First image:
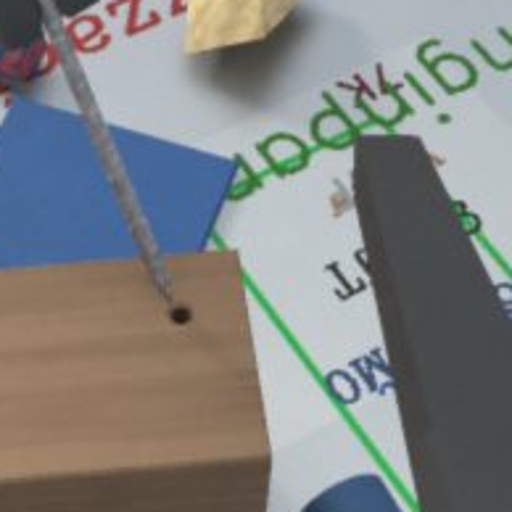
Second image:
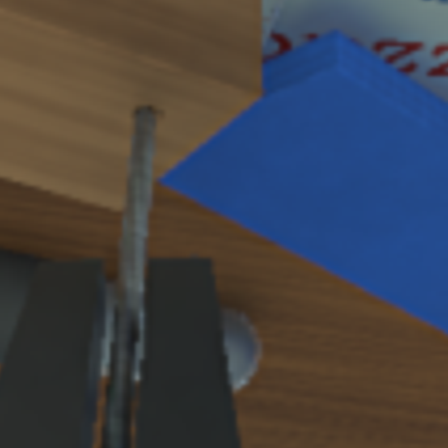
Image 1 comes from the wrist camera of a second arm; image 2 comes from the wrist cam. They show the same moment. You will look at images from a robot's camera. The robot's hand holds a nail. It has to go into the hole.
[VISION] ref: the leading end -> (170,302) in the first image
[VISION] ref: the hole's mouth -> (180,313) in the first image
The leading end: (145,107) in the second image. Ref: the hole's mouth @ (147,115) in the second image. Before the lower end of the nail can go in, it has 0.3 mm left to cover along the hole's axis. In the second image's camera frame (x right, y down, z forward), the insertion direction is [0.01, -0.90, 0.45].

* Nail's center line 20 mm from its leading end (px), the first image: (117,176)
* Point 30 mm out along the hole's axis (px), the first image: (184,182)
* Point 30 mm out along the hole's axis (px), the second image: (141,359)
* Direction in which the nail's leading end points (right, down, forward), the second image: [0.01, -0.48, 0.88]
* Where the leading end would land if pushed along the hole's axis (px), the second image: (145,105)
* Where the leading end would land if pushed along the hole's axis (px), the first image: (170,303)
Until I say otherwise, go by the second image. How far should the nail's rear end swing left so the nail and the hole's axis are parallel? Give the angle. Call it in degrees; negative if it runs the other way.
-1
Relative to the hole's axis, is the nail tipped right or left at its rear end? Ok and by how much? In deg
1 degree left
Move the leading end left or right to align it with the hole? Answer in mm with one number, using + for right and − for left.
0
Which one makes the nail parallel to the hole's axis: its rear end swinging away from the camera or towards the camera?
Away
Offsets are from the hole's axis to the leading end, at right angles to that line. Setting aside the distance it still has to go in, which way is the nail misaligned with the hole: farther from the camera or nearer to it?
Nearer
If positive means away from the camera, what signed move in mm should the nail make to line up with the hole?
+2 mm
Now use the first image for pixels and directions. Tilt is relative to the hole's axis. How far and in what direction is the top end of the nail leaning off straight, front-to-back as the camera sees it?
28° away from the camera
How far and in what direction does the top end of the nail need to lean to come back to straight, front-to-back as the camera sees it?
28° toward the camera
